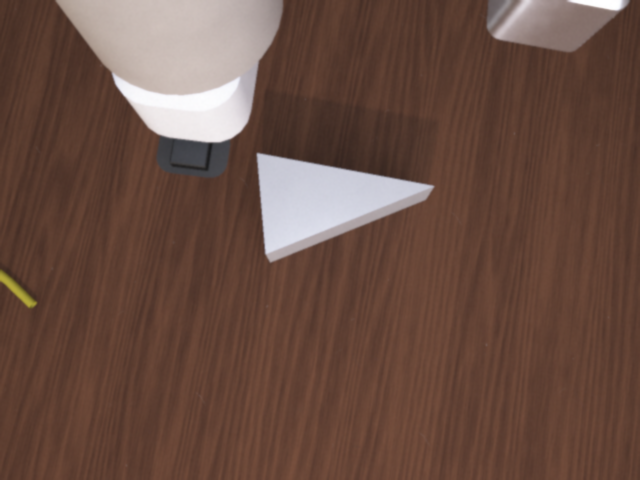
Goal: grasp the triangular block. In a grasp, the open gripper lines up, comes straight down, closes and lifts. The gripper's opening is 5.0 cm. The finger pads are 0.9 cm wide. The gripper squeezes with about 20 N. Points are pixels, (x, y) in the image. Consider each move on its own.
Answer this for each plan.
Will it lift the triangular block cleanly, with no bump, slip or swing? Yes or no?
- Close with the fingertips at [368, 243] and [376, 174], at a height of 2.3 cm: Yes
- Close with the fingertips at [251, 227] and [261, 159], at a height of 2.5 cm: No
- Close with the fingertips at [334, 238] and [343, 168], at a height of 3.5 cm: Yes
